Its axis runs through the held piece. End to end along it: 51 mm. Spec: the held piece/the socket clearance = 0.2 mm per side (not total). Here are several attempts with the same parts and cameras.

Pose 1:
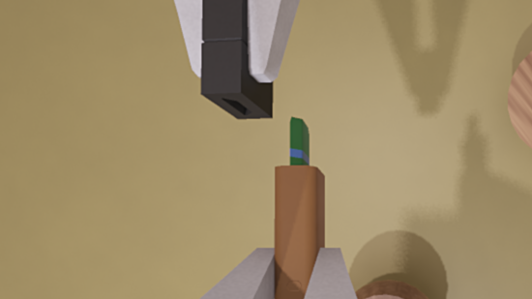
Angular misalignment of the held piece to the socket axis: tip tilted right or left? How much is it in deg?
1 degree left
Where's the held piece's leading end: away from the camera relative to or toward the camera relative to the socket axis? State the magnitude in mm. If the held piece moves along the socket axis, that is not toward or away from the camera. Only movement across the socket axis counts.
14 mm toward
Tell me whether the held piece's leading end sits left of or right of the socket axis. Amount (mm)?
13 mm right
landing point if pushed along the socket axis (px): (301, 91)

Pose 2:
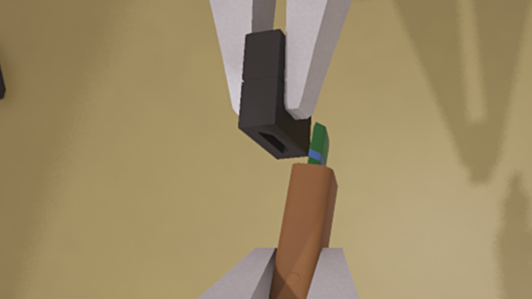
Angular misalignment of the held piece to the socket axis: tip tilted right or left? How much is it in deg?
6 degrees right
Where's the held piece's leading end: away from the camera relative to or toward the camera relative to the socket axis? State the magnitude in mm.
11 mm toward
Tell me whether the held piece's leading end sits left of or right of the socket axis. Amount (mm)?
10 mm right
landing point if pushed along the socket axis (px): (323, 126)

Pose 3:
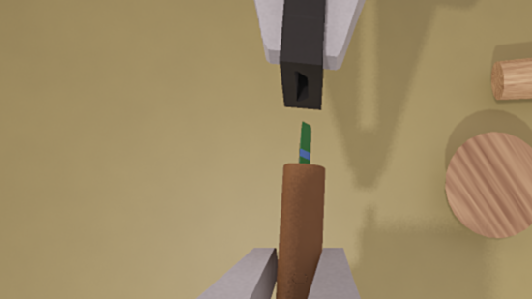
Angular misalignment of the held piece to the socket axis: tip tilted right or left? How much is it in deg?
1 degree left
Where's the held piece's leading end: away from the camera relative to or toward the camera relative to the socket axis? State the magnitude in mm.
1 mm toward
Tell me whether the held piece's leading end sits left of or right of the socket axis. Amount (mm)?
1 mm right
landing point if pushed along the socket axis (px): (308, 85)

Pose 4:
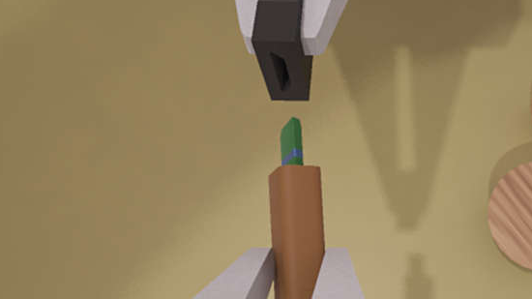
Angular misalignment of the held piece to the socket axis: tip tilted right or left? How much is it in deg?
9 degrees left
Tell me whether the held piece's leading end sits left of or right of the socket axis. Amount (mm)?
3 mm right
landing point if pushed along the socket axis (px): (296, 73)

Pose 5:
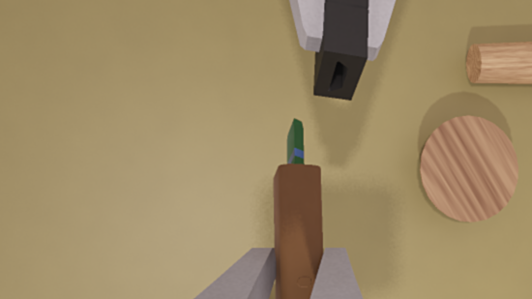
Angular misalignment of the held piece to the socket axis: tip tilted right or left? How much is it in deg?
4 degrees left
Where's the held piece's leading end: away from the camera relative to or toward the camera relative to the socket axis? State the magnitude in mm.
3 mm away
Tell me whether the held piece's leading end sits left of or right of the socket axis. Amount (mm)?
9 mm left
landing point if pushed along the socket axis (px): (297, 80)

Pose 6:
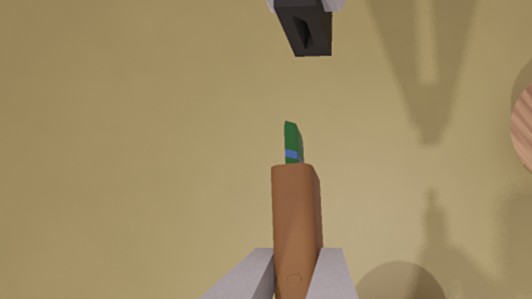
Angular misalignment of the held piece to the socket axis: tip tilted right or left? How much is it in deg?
4 degrees left
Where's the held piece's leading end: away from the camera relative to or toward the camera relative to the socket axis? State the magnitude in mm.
1 mm away
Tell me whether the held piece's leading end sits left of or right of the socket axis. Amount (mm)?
1 mm left
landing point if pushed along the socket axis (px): (297, 35)

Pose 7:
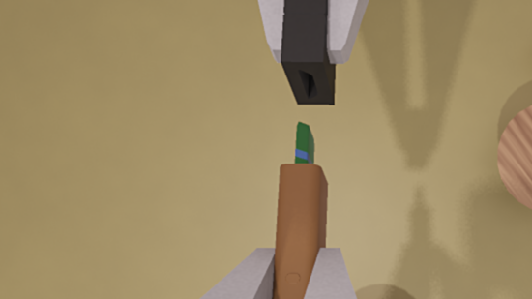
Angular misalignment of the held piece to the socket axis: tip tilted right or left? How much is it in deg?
0 degrees
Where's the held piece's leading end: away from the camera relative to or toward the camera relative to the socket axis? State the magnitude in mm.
0 mm
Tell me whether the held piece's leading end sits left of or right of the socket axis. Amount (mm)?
0 mm
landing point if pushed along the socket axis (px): (309, 85)

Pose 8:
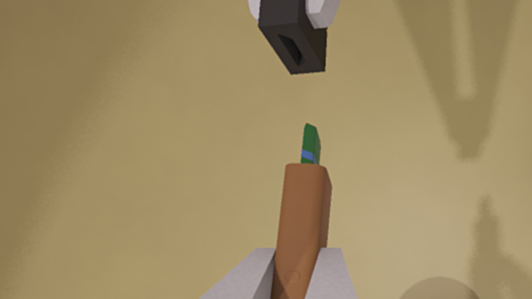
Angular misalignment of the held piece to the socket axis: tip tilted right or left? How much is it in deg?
2 degrees right
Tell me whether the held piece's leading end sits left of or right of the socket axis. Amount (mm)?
6 mm right
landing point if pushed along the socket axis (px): (318, 53)
